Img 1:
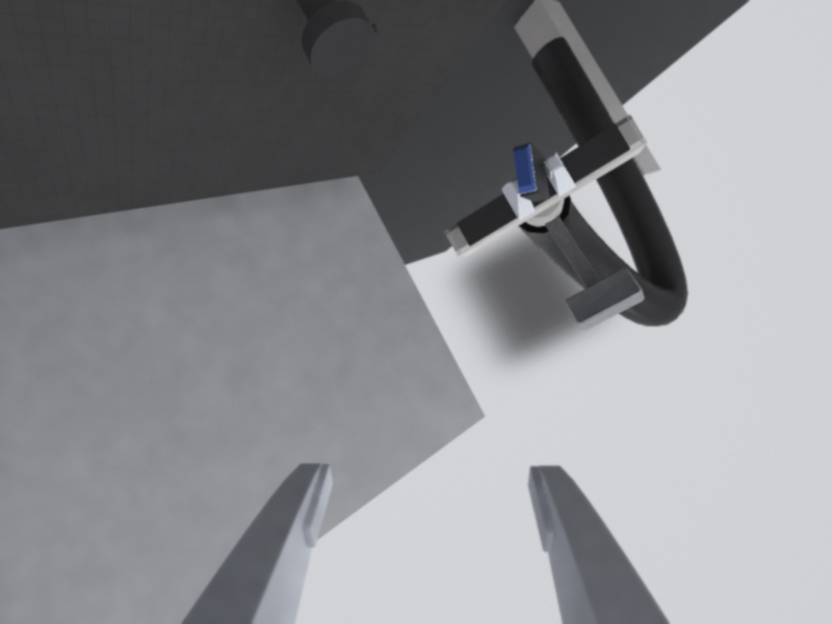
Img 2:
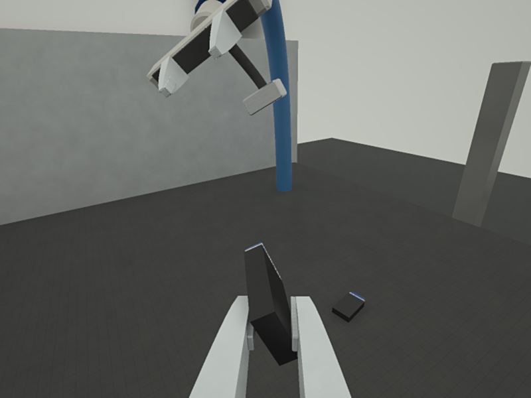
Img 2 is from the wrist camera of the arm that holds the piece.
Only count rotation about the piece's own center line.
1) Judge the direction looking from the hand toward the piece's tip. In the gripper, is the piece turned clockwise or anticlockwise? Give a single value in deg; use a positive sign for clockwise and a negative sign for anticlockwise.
-21.8
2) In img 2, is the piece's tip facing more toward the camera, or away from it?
away
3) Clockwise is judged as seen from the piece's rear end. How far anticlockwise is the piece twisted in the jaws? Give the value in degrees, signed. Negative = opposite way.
+21.8
